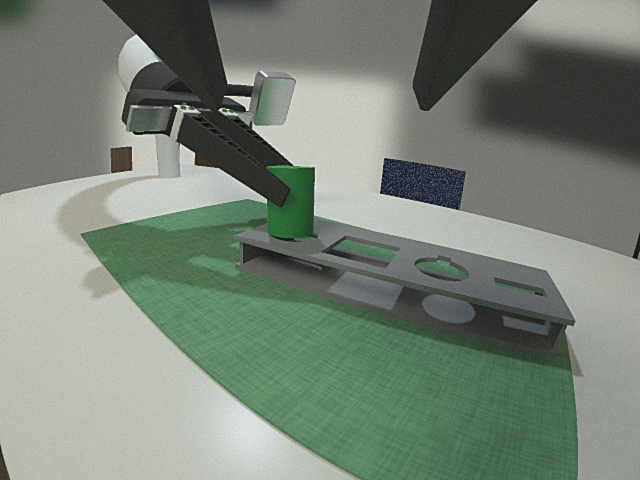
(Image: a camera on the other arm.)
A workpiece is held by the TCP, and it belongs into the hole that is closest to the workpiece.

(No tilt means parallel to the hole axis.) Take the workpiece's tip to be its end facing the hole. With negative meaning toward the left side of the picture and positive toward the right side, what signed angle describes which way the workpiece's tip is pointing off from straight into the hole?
+3°

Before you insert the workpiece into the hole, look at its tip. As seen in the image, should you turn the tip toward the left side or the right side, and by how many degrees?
The left side, 3 degrees

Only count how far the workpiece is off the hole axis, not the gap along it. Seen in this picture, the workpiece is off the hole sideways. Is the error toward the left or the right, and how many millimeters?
Toward the left, 2.9 mm

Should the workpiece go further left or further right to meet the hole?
right

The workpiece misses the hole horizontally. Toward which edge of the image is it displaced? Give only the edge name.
left

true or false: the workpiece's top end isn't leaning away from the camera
false

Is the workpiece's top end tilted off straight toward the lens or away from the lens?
Away from the lens, 2 degrees.
